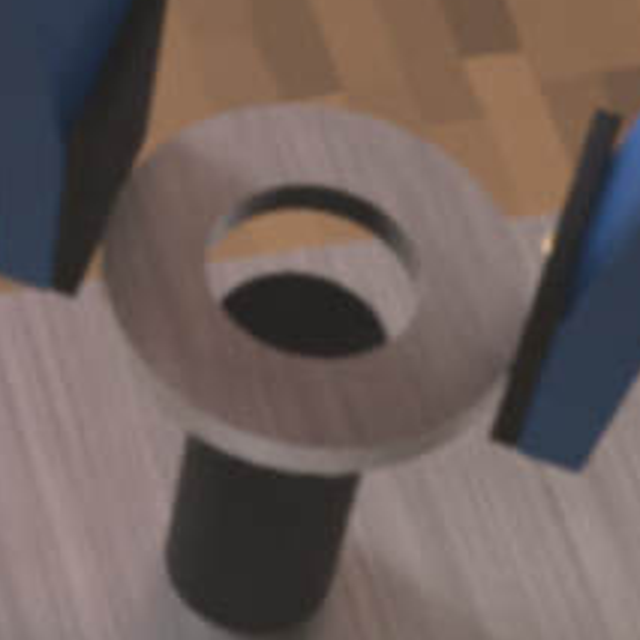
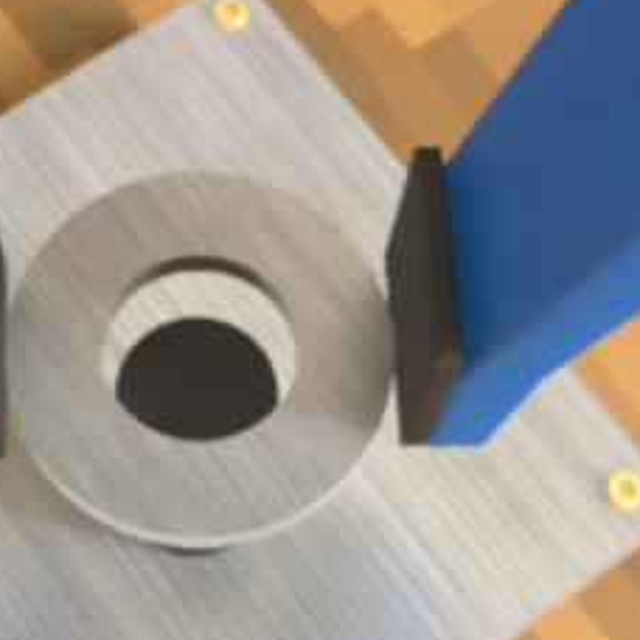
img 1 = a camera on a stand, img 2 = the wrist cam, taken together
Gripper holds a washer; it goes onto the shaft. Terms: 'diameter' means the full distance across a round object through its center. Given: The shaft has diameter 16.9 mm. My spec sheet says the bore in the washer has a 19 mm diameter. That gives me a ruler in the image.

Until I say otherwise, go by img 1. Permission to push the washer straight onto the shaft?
Yes. It's lined up and straight, so guide it straight on.
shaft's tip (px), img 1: (298, 346)
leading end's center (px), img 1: (308, 296)
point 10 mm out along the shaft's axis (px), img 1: (313, 282)
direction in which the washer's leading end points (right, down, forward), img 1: [-0.02, 0.66, 0.75]
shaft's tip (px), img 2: (196, 392)
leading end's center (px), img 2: (198, 361)
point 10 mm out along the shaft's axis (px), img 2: (197, 359)
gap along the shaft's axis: 8 mm
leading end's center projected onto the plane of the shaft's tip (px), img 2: (197, 388)
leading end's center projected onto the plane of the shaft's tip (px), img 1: (295, 349)
